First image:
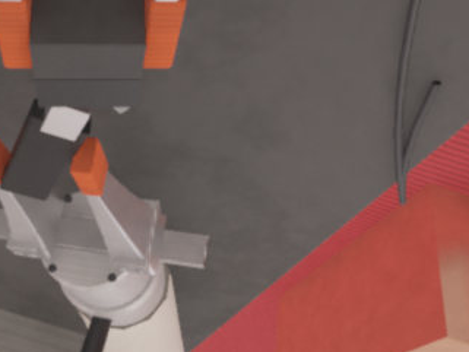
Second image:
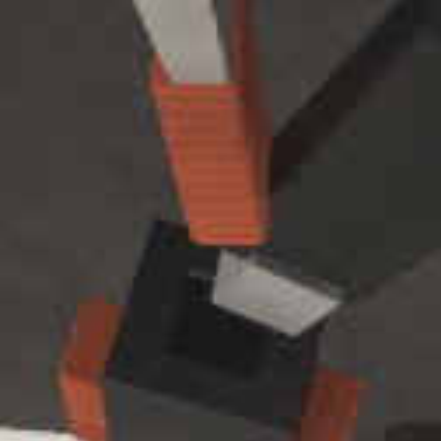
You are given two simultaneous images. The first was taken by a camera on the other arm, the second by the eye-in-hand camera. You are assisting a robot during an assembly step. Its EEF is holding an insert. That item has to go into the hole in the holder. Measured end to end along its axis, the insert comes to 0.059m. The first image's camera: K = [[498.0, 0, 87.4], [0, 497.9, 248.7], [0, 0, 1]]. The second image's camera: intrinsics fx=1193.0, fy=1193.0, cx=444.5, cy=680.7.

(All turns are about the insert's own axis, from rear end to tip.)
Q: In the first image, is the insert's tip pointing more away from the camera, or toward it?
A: toward
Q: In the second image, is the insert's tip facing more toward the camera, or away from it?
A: away
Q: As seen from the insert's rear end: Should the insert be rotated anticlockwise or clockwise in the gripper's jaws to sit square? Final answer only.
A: anticlockwise
